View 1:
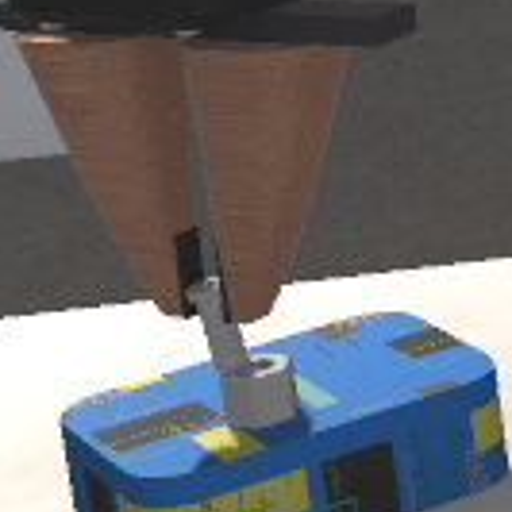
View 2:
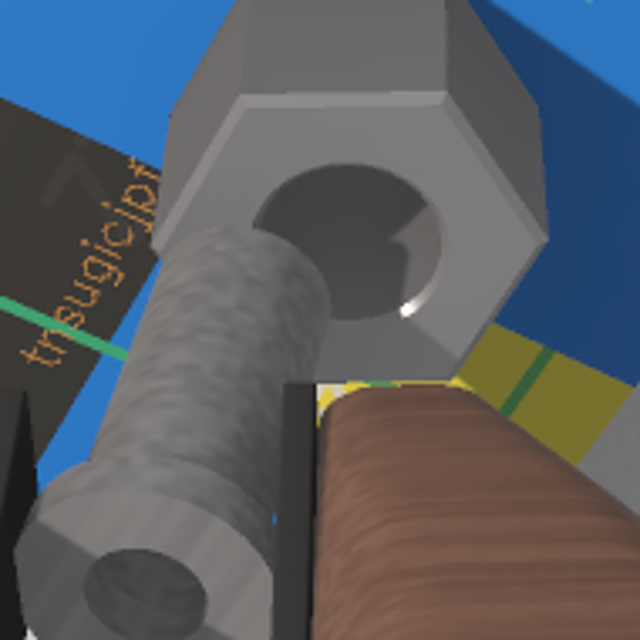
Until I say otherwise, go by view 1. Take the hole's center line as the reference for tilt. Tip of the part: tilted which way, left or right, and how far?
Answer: 7° to the right
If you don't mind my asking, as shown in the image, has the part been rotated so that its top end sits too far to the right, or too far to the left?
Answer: Its top end sits 7° too far to the left.
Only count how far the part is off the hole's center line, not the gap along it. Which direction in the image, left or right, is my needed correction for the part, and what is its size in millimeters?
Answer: Right, 4.6 mm
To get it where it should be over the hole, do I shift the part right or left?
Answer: right
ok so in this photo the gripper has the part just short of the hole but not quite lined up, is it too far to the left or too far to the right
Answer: too far to the left
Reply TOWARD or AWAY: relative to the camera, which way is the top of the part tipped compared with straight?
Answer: AWAY
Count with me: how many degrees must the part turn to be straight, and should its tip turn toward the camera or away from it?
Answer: 4 degrees, away from the camera.
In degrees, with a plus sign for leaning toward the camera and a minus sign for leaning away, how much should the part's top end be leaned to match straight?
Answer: +4°
